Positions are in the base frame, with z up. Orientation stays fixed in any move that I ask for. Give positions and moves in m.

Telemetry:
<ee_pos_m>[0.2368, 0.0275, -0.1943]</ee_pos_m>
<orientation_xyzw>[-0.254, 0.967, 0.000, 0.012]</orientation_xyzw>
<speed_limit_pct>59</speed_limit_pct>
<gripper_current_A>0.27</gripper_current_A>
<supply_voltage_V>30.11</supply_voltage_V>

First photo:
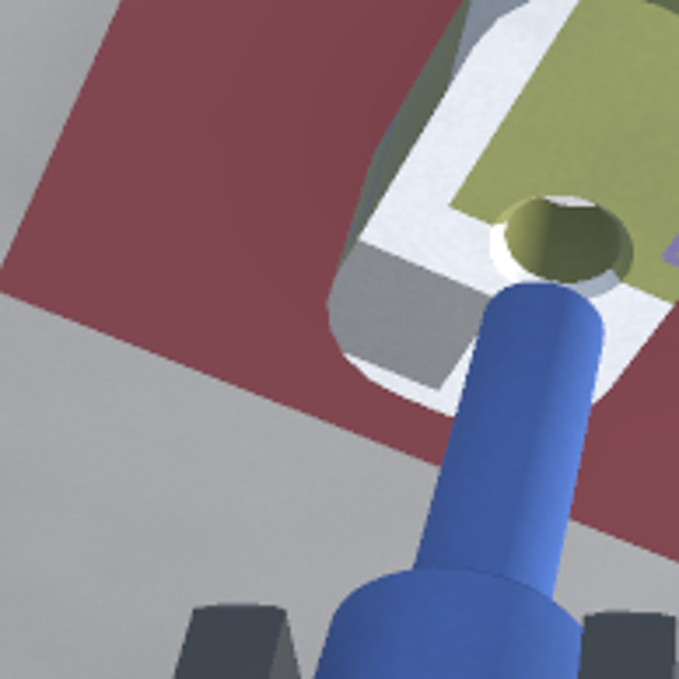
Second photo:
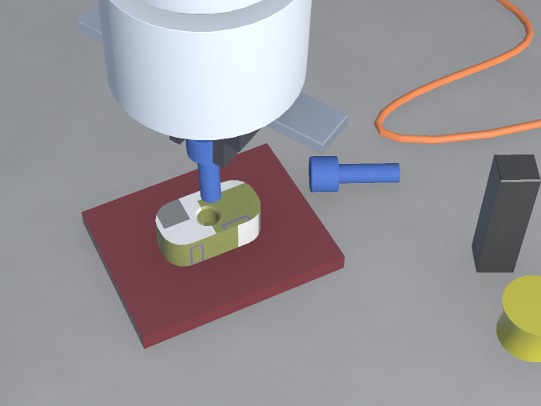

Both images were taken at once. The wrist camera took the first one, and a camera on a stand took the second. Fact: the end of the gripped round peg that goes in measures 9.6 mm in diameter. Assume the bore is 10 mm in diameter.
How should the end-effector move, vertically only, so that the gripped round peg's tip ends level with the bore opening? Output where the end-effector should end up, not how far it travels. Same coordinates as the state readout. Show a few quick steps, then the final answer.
Now at [0.2368, 0.0275, -0.1943]
Move by [0.0000, 0.0000, -0.0123]
x: 0.2368 + 0.0000 = 0.2368
y: 0.0275 + 0.0000 = 0.0275
z: -0.1943 - 0.0123 = -0.2066
Final answer: [0.2368, 0.0275, -0.2066]
